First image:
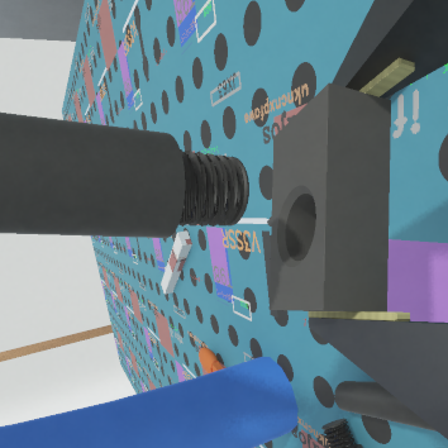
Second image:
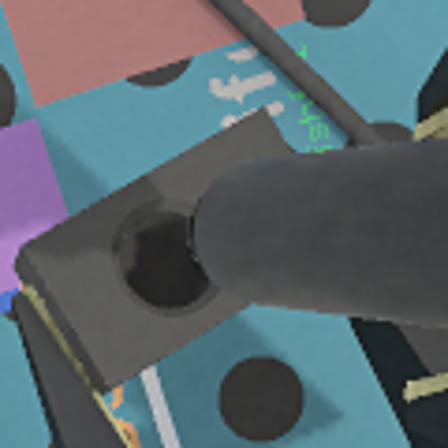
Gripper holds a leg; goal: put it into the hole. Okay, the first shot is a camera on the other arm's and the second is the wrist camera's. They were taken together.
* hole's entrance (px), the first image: (294, 226)
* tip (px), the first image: (232, 192)
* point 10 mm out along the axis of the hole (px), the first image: (259, 222)
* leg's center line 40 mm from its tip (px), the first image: (39, 177)
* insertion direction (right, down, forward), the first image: [0.93, 0.03, 0.36]
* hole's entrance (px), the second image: (170, 257)
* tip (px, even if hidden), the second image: (234, 232)
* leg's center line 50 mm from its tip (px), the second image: (346, 233)
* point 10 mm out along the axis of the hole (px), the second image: (183, 244)
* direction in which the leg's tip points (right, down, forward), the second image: [-0.22, -0.22, 0.95]
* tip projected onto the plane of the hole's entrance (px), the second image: (205, 258)
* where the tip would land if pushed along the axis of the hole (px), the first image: (301, 202)
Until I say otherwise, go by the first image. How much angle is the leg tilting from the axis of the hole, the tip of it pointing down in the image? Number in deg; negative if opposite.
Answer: -4
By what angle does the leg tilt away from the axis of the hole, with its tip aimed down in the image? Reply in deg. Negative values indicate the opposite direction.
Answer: -4
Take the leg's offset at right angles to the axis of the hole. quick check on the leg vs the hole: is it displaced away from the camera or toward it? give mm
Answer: toward the camera, 1 mm
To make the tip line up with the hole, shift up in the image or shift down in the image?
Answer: down
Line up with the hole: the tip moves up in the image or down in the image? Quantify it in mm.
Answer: down, 6 mm
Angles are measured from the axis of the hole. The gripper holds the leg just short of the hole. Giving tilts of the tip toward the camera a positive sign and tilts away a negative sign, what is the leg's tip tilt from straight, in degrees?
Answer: -14°
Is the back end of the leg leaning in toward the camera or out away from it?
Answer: toward
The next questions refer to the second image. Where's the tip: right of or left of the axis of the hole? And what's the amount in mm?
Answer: right, 6 mm
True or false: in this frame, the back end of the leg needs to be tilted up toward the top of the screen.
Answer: True
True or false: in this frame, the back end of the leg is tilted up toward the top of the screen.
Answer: False
